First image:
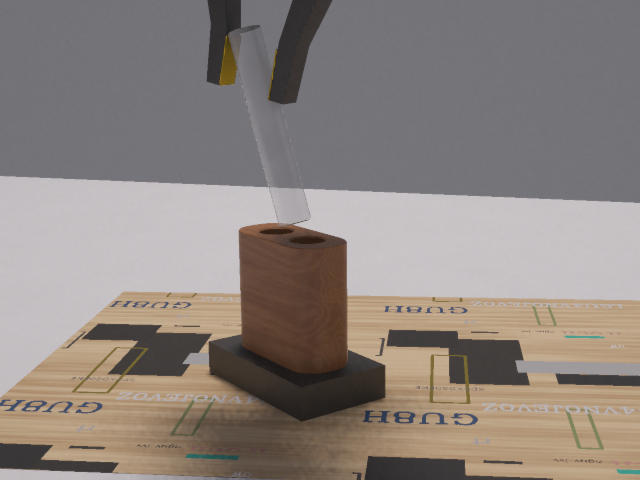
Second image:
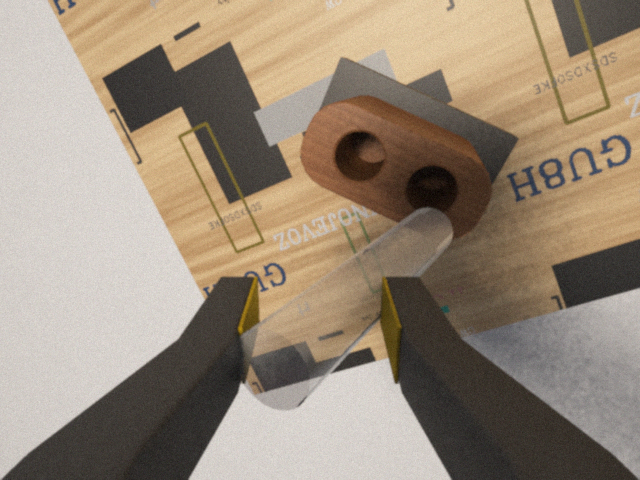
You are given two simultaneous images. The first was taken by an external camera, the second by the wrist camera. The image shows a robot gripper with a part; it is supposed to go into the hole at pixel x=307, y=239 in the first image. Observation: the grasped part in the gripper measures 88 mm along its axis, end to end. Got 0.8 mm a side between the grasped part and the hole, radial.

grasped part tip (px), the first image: (295, 223)
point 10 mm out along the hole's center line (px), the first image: (307, 218)
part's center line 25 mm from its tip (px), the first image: (280, 168)
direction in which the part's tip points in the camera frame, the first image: [0.25, 0.97, 0.06]
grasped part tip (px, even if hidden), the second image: (429, 230)
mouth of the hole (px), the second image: (431, 191)
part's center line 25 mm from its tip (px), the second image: (402, 254)
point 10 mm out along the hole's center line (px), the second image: (431, 198)
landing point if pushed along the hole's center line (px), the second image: (430, 221)
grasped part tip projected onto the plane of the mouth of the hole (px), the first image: (295, 244)

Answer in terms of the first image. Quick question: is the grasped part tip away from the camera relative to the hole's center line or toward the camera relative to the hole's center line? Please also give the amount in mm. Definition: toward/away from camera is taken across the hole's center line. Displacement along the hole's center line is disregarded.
8.8 mm toward

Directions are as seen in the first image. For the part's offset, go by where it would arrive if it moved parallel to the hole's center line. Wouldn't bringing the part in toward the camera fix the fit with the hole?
No

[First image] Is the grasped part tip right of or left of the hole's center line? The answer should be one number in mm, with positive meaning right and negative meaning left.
-5.4

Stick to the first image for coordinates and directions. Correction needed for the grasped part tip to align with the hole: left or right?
right

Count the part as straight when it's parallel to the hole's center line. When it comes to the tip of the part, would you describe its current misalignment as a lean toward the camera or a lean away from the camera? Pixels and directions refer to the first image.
Toward

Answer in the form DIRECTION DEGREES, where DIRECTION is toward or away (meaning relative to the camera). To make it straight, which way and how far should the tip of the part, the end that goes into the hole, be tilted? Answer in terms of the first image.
away 9
